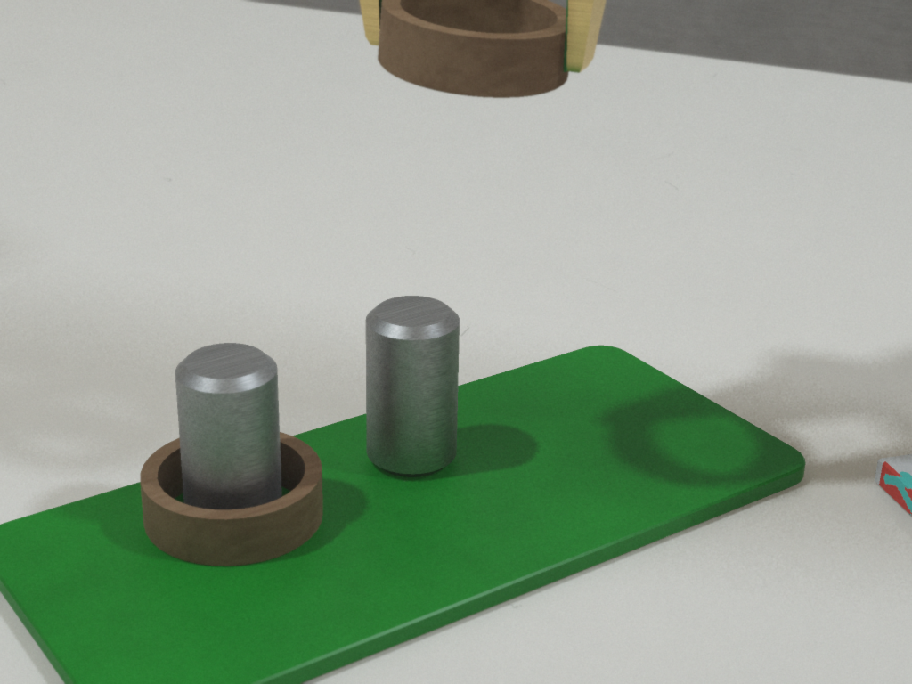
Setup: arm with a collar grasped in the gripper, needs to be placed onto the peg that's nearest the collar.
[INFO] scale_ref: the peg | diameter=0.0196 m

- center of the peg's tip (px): [412, 310]
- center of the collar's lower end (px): [472, 66]
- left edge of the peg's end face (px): [375, 310]
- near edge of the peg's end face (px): [411, 326]
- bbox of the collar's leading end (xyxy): [377, 38, 567, 98]
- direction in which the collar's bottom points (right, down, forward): [-0.10, 0.88, 0.46]

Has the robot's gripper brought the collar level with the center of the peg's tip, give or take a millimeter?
no
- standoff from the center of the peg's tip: 54 mm
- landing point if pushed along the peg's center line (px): [466, 326]
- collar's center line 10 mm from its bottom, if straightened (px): [474, 13]

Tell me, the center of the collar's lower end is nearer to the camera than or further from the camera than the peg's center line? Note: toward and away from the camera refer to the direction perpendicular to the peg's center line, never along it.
nearer

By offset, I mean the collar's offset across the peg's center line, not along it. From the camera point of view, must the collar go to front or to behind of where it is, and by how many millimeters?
To behind, 7 mm

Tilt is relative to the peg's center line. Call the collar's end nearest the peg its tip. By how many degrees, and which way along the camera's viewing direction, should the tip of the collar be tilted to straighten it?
1.7° toward the camera

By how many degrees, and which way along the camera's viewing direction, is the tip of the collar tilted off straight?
1.7° away from the camera

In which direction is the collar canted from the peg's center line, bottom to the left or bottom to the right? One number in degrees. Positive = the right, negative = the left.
-4.4

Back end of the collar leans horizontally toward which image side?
Right

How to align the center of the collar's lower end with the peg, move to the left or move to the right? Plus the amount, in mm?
11 mm left

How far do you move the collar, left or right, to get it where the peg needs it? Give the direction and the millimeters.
11 mm left
